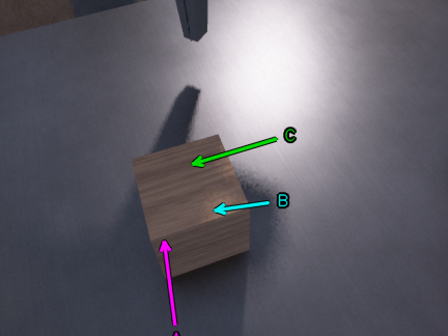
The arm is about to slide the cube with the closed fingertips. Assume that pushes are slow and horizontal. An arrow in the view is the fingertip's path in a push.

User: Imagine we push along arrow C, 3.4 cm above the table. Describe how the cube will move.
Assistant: It slides, and turns counterclockwise by about 30° (seen from above).
